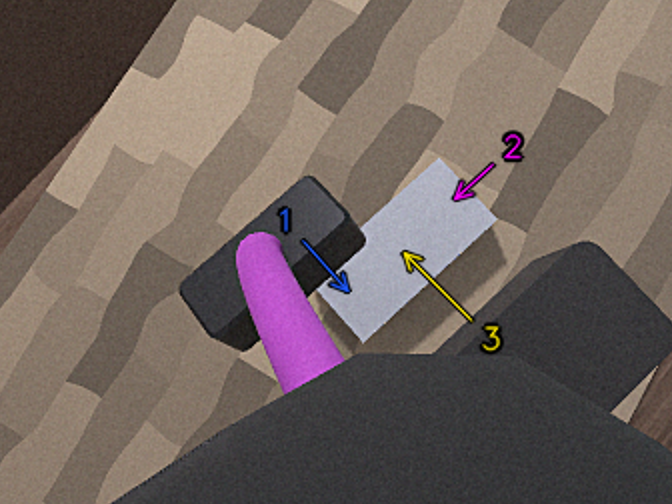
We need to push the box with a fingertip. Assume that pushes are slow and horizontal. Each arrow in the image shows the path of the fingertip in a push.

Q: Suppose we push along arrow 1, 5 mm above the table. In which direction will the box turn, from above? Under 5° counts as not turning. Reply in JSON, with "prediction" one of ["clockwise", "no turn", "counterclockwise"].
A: {"prediction": "counterclockwise"}
